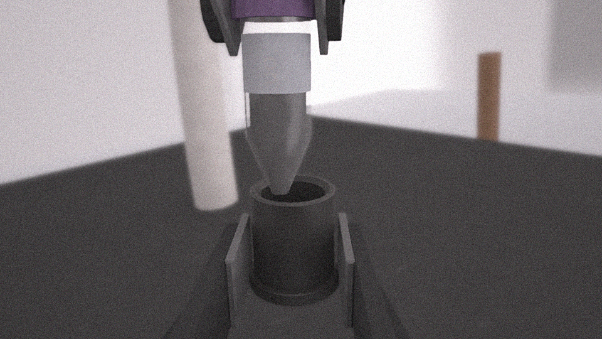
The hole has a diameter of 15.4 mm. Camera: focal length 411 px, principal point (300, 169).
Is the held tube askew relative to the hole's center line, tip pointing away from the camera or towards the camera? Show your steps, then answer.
If it were straight, the held tube would be seen about 68° from end-on
It's seen about 71° from end-on
Its tail end leans 71 - 68 = 3° away from the camera, so its tip points towards the camera
Answer: towards

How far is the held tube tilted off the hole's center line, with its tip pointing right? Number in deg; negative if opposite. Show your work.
Tip at (280, 192)
30 mm back along its center line: (276, 56)
If it were straight, that would be at (276, 56)
The difference has a component of 0.5 px right
At about 4.83 px/mm, that's 0.5 / 4.83 = 0.1 mm
Its tail end leans asin(0.1 / 30) = 0° that way
Answer: 0

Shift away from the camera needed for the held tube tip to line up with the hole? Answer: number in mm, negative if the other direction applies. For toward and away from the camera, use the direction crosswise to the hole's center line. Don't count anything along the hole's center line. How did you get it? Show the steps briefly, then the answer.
Tip at (280, 192), hole at (292, 187)
Gap along the axis ≈ 0.2 mm
Pushed straight in, it lands at (280, 193)
Its miss has a component of 5.3 px towards the camera
Scale that way ≈ 1.58 px/mm
Offset = 5.3 / 1.58 = 3.4 mm
Answer: 3.4

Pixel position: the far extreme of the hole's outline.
(291, 176)

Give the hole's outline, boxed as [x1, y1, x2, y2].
[260, 176, 324, 200]

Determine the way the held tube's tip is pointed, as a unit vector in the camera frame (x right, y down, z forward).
[0.01, 0.96, 0.27]

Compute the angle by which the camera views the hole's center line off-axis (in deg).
69°

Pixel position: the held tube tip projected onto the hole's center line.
(292, 186)
